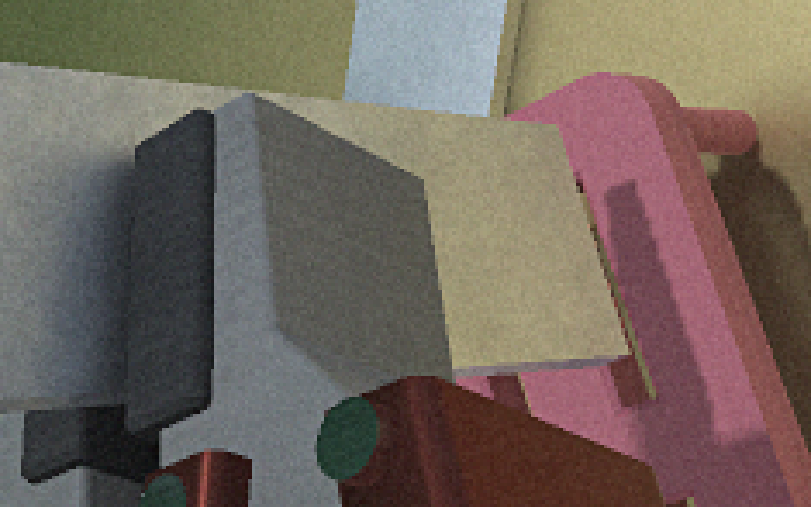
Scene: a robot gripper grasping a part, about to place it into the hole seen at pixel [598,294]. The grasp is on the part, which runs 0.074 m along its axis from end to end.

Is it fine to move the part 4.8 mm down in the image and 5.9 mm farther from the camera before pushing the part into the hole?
Not yet. Swing the part's back end 2° down in the image, pivoting on its tip. Then make that move, and slide it straight in.
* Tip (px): (579, 245)
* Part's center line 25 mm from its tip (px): (416, 241)
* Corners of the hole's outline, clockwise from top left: (544, 195), (576, 179), (653, 397), (619, 409)
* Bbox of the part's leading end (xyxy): [529, 125, 631, 366]
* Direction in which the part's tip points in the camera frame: [0.67, -0.02, 0.74]
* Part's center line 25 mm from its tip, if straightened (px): (421, 254)
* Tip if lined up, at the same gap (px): (528, 301)
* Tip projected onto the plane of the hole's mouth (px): (648, 241)
